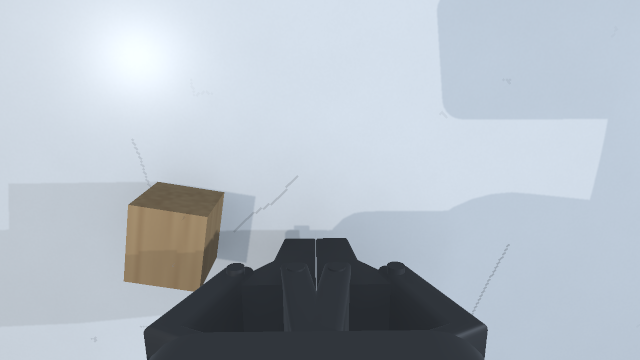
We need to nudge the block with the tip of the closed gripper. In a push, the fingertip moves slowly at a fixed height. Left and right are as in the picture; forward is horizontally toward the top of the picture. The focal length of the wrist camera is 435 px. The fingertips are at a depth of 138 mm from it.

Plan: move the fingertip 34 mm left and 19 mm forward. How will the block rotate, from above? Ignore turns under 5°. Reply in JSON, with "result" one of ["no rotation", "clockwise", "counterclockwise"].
{"result": "counterclockwise"}
